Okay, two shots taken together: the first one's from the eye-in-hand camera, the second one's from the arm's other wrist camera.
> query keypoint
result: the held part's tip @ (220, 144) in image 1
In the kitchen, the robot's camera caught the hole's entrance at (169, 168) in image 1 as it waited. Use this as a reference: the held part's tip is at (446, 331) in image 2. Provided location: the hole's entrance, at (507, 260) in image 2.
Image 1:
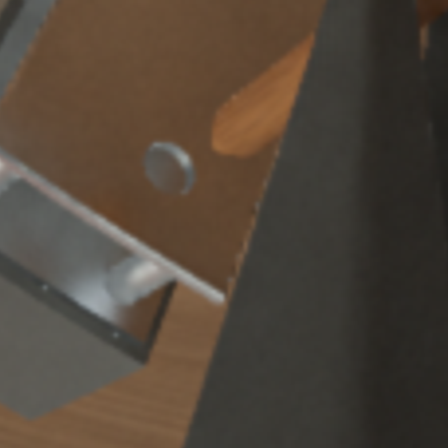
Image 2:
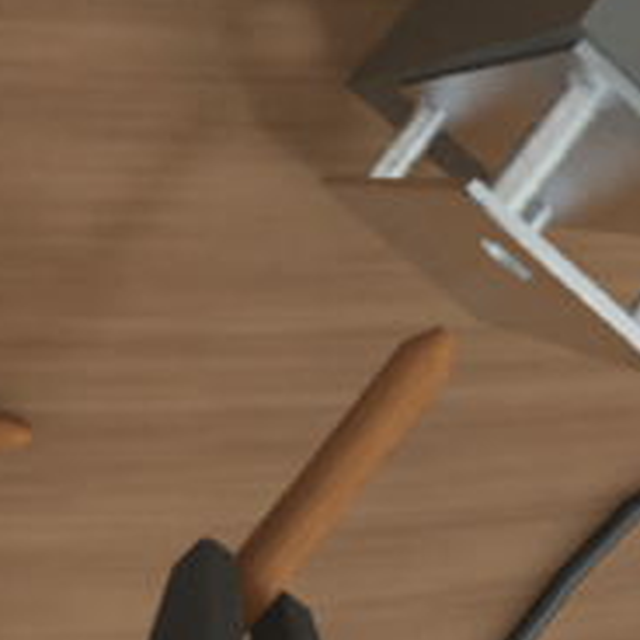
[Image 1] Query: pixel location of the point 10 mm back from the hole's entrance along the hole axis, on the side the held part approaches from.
(214, 136)
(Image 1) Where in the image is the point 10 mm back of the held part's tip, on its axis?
(269, 106)
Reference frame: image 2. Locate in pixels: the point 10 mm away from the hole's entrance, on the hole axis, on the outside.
(451, 331)
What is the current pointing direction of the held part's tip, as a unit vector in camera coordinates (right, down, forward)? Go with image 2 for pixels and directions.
[0.61, -0.78, 0.15]
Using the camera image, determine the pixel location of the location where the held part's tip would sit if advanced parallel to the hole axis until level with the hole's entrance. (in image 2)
(504, 256)
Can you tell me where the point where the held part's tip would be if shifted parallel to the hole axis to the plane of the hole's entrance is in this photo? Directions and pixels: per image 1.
(172, 177)
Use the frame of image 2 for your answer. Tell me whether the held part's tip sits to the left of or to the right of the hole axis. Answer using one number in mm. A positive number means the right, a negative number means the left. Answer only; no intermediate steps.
-0.5
